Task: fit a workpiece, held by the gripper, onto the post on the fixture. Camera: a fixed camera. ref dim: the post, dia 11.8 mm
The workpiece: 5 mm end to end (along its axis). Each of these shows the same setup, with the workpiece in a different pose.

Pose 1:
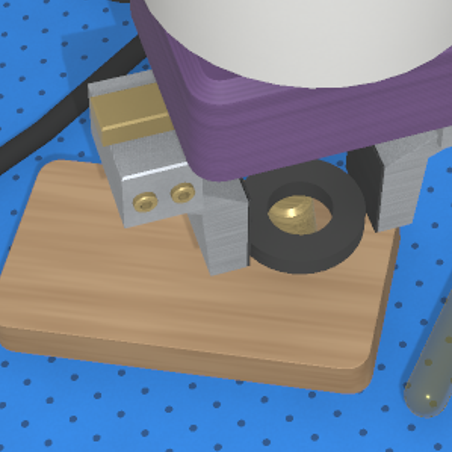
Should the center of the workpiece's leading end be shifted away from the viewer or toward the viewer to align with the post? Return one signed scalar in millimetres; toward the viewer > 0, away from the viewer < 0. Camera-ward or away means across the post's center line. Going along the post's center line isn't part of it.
-12
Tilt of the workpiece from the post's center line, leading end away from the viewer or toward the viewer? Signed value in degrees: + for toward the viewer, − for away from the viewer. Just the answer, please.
1
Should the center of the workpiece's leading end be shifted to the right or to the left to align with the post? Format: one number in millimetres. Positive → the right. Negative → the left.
-2
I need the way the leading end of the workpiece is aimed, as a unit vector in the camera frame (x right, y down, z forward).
[-0.08, 0.68, 0.73]

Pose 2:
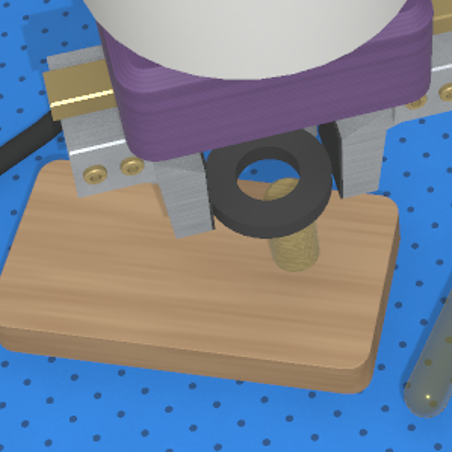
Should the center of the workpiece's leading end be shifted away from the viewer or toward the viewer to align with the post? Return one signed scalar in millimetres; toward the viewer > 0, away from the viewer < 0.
2
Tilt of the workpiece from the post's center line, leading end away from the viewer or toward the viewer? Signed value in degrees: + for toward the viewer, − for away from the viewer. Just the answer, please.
-3
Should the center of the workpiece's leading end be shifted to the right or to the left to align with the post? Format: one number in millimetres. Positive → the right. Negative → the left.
4
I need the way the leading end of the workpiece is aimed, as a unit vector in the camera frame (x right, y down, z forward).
[-0.01, 0.63, 0.78]
